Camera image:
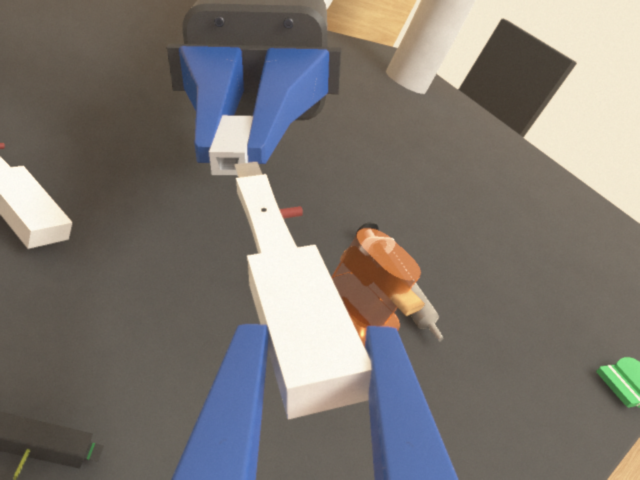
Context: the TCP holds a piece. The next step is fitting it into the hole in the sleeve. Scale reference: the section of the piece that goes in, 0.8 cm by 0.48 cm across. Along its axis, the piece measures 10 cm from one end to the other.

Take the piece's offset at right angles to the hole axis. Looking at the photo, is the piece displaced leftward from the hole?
No
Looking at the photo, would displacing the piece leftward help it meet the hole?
Yes
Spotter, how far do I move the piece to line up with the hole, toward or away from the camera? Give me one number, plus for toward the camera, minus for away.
-3 mm
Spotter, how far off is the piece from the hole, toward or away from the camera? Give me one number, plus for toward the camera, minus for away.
+3 mm
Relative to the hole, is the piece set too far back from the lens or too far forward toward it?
Too far forward toward the lens, 3 mm.
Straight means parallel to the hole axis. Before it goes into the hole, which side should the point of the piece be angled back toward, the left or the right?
It should be angled back toward the right.
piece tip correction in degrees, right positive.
16
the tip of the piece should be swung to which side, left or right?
right
